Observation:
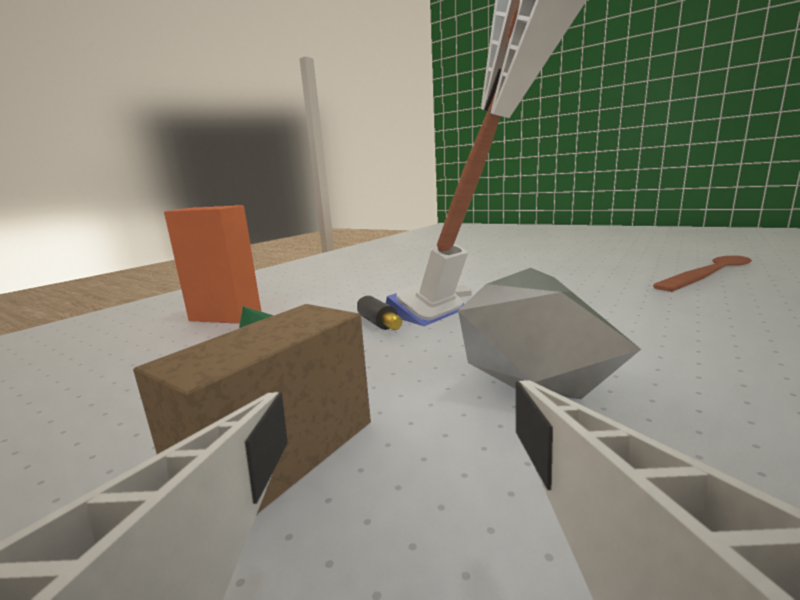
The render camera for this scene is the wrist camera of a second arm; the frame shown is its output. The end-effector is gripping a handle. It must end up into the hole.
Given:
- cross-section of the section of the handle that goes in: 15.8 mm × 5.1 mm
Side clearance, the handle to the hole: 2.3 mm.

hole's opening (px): [450, 250]
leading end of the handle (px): [443, 250]
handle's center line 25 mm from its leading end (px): [455, 216]
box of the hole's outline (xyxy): [438, 245, 461, 255]
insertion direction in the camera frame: [-0.21, 0.81, 0.54]
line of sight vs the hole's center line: 66°
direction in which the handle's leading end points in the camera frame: [-0.27, 0.81, 0.52]

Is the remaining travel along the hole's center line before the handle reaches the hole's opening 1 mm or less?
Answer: yes
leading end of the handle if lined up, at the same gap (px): [450, 249]

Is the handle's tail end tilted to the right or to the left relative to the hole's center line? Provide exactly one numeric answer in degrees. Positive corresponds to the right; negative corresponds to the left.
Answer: 3

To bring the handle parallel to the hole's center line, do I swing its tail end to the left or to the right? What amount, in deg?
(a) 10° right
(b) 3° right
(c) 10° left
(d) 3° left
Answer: d

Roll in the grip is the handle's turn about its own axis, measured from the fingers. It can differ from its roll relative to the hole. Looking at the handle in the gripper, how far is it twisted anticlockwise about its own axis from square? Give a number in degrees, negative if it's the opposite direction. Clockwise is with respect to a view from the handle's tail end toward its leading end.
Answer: 13

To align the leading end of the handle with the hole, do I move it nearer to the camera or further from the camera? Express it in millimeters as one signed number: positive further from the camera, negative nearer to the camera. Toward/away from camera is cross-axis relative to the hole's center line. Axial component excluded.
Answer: 3.7
